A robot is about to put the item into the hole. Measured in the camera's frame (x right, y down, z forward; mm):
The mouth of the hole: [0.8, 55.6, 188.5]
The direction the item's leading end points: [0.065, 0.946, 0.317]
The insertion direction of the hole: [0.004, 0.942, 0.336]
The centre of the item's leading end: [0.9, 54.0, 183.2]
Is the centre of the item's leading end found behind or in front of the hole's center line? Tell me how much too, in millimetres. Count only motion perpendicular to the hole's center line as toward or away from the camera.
in front, 4.5 mm
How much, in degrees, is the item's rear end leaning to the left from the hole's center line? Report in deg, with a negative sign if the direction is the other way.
4
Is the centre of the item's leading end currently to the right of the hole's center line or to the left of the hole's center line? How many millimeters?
0.0 mm
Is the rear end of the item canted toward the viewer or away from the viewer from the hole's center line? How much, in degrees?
away, 1 deg
